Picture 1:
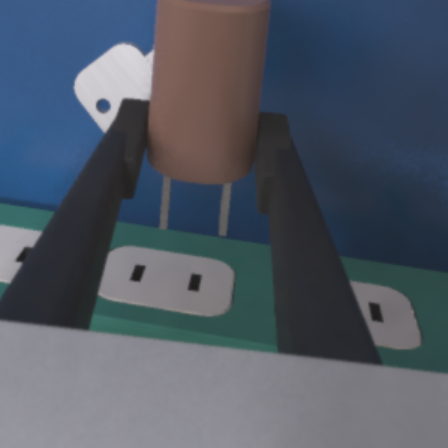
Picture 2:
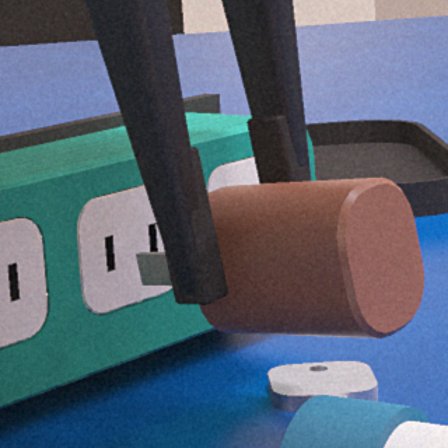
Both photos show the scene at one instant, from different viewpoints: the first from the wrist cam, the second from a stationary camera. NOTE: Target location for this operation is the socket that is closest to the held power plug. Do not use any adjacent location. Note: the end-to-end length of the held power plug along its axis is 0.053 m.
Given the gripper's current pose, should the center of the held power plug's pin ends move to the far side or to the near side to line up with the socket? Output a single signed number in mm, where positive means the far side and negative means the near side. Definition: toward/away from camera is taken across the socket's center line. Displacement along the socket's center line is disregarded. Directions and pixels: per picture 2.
+4
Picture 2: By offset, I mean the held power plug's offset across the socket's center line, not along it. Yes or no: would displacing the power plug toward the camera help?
No
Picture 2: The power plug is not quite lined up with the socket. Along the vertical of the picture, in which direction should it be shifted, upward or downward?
Upward
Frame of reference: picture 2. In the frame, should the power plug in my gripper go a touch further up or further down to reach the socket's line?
up
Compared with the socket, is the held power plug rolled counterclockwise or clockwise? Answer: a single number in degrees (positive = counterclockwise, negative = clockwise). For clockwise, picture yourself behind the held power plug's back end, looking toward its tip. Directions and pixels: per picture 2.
+5
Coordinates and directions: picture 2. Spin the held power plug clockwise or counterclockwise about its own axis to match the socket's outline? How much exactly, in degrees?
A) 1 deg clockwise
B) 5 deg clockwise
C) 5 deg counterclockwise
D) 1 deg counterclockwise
B
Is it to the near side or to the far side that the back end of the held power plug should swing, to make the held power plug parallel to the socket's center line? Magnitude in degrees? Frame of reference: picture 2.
2 deg to the far side
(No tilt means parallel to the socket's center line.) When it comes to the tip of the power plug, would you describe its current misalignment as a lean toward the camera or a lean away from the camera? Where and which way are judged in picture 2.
Away
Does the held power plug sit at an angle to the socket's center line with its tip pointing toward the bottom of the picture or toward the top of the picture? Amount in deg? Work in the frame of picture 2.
6 deg down
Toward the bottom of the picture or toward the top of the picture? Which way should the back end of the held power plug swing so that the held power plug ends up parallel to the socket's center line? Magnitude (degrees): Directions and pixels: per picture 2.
6 deg down
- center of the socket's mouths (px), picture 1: (166, 277)
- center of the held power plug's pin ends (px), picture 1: (193, 225)
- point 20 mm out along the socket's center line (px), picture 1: (174, 190)
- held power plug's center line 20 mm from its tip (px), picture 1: (201, 140)
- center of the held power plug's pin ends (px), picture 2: (162, 259)
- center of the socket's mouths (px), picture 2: (131, 247)
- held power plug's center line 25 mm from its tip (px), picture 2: (259, 258)
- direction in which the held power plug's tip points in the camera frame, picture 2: [-0.69, 0.08, 0.72]
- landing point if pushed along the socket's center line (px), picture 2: (115, 252)
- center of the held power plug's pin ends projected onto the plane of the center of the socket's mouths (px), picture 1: (187, 280)
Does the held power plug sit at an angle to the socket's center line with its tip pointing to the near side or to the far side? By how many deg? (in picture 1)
6 deg to the far side
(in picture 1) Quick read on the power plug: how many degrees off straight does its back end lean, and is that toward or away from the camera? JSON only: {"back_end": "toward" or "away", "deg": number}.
{"back_end": "toward", "deg": 6}
